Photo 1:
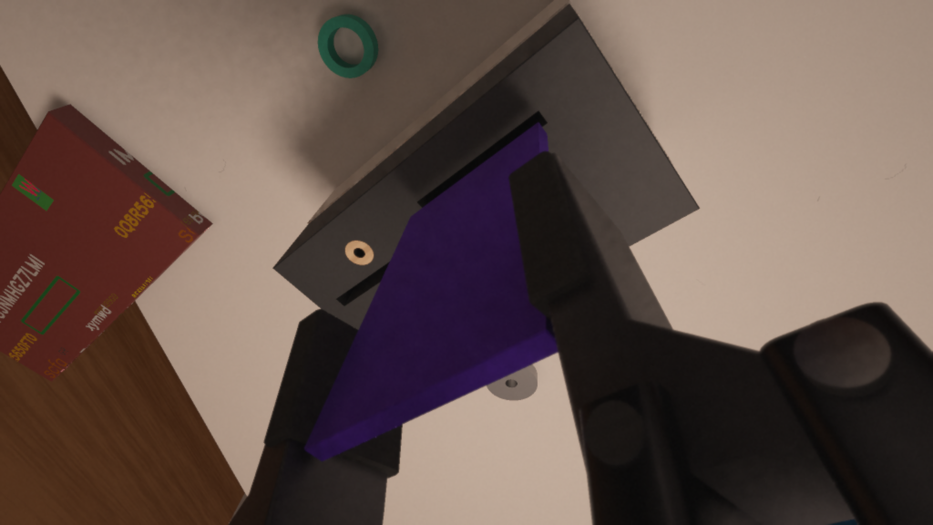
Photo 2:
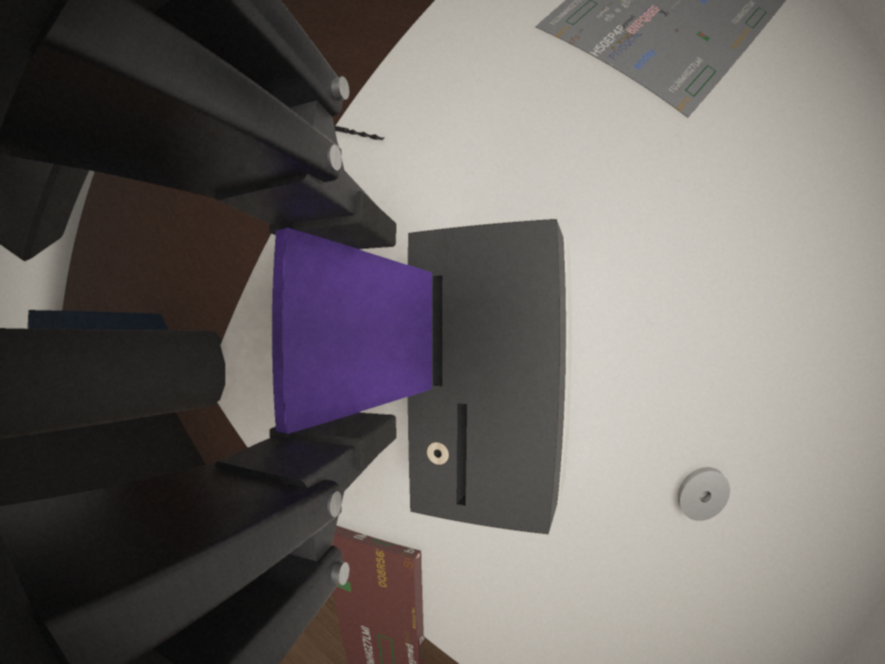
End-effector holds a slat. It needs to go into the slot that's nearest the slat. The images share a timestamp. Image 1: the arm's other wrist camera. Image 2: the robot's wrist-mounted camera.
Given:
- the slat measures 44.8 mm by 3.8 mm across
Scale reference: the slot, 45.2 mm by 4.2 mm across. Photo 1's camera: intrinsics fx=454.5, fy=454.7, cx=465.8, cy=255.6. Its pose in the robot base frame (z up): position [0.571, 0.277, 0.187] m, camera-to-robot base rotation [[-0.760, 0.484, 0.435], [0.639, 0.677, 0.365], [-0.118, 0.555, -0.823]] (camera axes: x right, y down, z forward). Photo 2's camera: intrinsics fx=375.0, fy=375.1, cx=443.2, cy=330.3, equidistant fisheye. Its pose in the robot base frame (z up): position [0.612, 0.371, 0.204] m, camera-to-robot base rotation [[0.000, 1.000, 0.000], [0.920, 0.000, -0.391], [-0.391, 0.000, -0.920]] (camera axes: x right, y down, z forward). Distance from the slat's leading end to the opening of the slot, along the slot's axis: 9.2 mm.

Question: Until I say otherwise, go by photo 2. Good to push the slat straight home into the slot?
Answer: Yes. It's lined up and straight, so guide it straight in.
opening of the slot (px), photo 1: (477, 165)
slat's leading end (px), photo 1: (473, 178)
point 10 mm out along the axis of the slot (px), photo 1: (474, 179)
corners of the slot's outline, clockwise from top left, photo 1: (416, 202), (538, 110), (547, 122), (425, 211)
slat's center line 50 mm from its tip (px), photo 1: (444, 292)
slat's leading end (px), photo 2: (427, 330)
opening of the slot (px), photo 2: (437, 330)
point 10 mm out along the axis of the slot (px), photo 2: (426, 330)
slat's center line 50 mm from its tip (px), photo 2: (346, 330)
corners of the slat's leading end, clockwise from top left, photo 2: (423, 273), (431, 272), (431, 388), (423, 388)
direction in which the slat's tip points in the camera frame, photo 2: [0.39, 0.00, 0.92]
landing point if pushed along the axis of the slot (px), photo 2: (437, 330)
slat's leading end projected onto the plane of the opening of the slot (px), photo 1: (477, 164)
